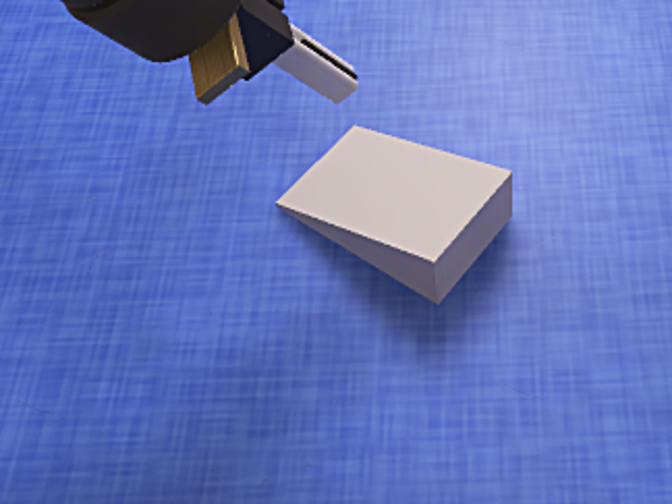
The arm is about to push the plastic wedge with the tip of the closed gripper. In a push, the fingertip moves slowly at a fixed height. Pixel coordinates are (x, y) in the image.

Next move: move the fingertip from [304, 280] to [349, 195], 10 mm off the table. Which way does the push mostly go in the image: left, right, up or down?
up

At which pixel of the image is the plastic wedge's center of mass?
[414, 209]

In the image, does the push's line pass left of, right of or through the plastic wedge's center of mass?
Left of it

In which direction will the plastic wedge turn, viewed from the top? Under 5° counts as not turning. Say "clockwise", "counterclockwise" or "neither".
clockwise
